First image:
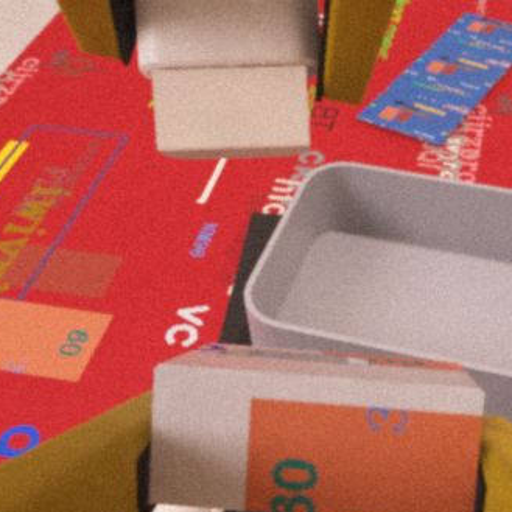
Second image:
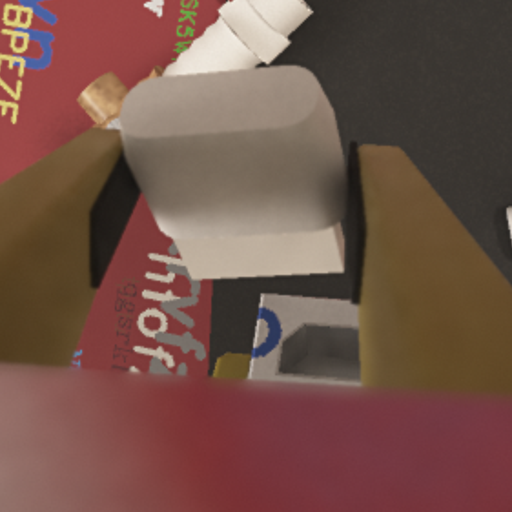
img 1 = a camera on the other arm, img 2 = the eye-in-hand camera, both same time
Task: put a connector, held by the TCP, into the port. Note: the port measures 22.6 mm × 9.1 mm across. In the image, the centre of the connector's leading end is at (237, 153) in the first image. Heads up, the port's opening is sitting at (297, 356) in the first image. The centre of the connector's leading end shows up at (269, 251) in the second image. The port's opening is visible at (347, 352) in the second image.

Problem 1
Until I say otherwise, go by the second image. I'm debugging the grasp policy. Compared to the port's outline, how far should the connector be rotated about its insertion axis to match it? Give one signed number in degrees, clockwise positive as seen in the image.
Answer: 3.7°
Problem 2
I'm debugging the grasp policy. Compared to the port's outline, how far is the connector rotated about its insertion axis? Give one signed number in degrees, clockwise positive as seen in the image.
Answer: -3.7°
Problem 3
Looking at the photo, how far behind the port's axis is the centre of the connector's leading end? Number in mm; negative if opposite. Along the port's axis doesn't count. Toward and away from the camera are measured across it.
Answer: +2
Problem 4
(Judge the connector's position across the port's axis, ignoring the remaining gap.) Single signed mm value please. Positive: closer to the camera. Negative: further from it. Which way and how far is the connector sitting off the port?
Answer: -2
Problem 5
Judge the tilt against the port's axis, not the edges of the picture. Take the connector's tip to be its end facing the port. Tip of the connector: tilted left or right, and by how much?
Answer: Right by 6.5°
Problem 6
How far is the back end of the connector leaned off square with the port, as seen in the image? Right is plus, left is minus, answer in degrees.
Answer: -6.5°
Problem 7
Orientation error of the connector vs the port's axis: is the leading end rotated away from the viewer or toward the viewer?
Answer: toward
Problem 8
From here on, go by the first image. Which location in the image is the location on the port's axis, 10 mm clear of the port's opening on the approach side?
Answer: (301, 292)
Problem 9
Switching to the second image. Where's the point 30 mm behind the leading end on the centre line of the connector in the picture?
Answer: (222, 114)
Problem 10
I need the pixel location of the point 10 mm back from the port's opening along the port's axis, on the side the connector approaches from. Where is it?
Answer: (346, 324)
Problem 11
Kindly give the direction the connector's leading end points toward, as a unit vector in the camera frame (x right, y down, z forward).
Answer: [0.17, 0.68, 0.71]
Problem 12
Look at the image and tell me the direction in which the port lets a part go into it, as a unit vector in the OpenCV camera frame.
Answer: [0.06, 0.67, 0.74]
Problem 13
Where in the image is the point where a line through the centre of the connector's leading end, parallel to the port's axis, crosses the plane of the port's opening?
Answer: (283, 346)
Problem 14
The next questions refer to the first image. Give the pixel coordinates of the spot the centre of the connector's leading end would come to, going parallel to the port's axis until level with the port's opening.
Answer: (226, 350)
